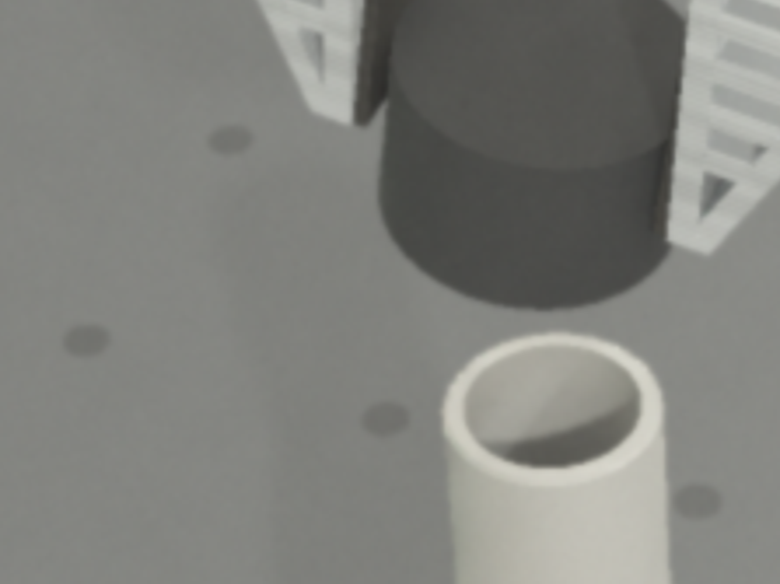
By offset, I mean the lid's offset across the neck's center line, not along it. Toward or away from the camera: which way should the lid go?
Away from the camera
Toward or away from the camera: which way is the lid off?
Toward the camera
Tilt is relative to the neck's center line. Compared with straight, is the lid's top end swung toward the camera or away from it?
The top end is swung toward the camera.
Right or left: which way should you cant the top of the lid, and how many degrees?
Left, 8 degrees
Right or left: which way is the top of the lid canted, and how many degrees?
Right, 8 degrees
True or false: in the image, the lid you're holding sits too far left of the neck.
True
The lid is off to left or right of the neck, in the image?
Left
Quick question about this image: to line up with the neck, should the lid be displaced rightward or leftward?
It should be displaced rightward.
